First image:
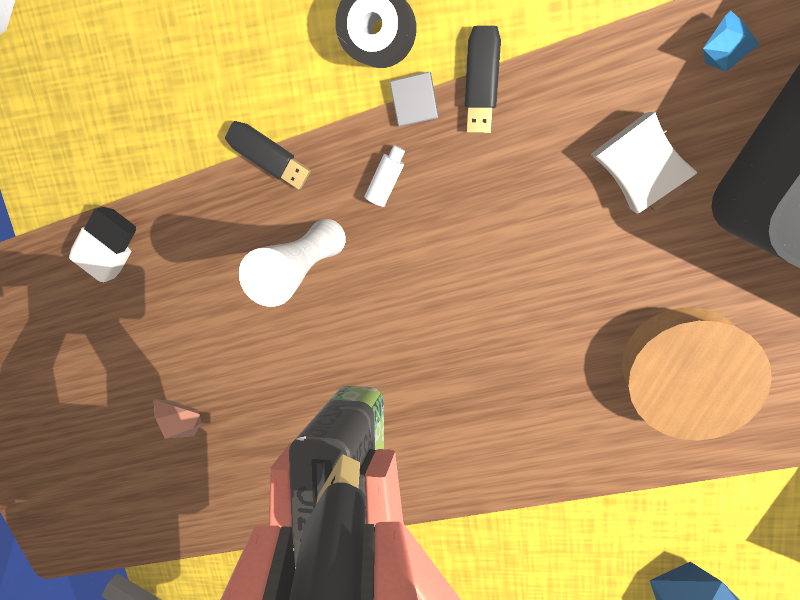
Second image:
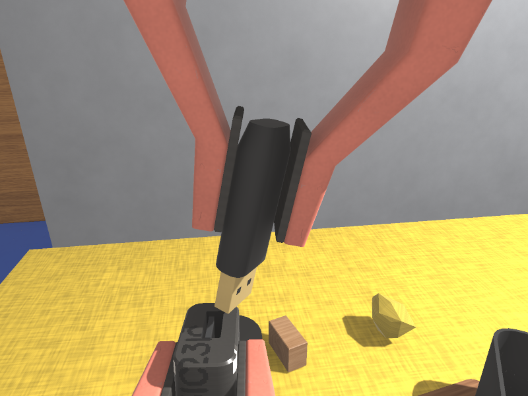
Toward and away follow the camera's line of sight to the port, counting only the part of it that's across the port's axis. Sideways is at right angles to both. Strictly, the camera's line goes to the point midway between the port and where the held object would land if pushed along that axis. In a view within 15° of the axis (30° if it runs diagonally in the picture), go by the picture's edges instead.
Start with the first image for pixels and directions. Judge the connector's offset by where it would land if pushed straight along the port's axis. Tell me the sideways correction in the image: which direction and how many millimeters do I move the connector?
Left, 2.4 mm
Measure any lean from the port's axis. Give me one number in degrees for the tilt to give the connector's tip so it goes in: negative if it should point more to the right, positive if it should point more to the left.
-14°
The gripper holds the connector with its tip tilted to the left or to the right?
The tip is tilted to the left.
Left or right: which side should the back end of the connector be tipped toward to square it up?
Left
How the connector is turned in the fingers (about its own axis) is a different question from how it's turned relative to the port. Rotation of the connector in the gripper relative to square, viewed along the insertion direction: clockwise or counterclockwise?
Clockwise
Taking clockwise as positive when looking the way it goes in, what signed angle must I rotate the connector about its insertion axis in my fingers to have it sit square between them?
-30°
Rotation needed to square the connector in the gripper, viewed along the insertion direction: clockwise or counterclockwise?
Counterclockwise
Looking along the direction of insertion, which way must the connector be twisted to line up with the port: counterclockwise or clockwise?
counterclockwise
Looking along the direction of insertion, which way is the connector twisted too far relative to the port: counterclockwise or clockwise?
clockwise
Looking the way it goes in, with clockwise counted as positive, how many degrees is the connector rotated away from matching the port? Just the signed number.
+30
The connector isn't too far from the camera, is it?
No, it isn't.
